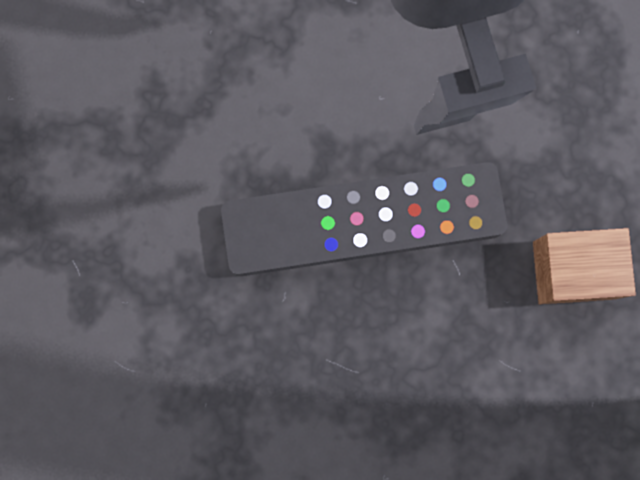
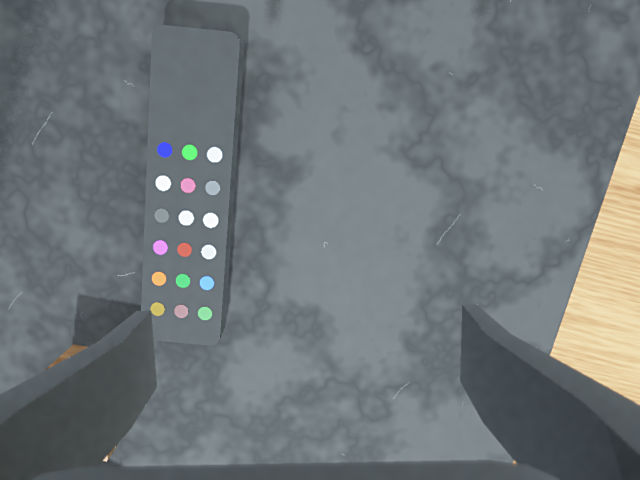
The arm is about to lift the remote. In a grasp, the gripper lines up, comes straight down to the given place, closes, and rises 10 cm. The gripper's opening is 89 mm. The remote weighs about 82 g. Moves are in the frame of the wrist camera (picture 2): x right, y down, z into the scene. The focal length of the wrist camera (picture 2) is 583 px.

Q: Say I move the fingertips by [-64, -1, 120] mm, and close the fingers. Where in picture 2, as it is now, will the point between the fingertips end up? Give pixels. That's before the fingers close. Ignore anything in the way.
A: [183, 299]

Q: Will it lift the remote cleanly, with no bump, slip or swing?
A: No

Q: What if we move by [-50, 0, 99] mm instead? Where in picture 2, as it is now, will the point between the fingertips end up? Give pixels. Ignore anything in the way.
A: [202, 307]

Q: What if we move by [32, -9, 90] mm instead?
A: [384, 289]
